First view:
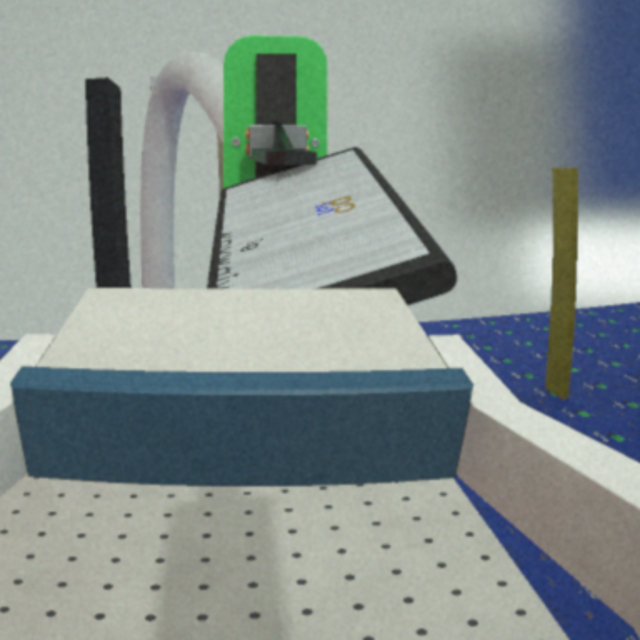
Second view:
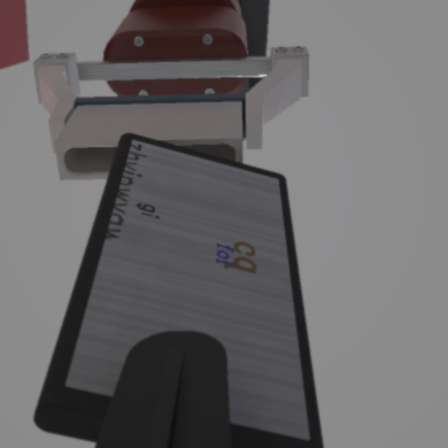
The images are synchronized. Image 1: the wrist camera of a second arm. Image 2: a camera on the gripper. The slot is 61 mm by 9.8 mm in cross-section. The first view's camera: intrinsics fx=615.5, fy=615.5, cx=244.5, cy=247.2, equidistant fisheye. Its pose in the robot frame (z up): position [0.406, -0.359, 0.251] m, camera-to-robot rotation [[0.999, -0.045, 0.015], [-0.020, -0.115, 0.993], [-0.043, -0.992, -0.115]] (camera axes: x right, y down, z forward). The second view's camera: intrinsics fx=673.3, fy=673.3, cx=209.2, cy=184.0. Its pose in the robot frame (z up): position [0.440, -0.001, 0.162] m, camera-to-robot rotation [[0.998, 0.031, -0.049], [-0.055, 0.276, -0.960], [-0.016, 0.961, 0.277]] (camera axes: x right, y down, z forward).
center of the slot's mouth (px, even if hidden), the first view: x=242, y=321
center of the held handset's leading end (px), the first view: x=329, y=313
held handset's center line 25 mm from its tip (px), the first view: x=317, y=268
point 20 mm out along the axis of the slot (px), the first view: x=242, y=288
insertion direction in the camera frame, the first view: [0.00, 0.28, -0.96]
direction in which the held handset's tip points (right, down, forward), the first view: [0.00, 0.37, -0.93]
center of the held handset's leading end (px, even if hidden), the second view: x=203, y=163
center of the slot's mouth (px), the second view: x=149, y=159
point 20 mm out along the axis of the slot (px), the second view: x=142, y=184
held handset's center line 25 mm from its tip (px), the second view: x=200, y=201
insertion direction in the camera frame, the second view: [0.03, -0.44, 0.90]
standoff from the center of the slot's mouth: 3.4 mm
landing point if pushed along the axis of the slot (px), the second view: x=203, y=159
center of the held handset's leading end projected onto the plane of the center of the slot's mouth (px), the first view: x=331, y=319

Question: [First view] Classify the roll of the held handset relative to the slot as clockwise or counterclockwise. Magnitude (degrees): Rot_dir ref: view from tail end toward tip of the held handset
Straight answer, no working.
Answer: clockwise, 19 deg

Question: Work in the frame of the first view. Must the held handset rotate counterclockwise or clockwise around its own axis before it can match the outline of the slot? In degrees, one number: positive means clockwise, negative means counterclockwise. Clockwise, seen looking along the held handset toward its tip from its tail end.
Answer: -19

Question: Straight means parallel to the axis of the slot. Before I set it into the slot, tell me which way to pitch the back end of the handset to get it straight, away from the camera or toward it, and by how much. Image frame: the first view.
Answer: Away from the camera by 5°

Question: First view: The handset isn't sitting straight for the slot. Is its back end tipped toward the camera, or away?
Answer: Toward

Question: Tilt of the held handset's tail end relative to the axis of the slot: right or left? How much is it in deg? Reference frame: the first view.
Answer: right, 1 deg

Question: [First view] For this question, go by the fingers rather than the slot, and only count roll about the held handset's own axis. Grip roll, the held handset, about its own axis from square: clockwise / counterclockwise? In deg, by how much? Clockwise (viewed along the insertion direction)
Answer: clockwise, 19 deg

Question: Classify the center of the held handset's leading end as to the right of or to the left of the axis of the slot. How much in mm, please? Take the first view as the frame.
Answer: right, 18.9 mm

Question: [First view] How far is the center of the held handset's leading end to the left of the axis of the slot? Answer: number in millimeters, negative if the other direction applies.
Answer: -18.9

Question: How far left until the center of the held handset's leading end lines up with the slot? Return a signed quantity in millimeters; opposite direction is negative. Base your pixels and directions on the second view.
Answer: 18.8
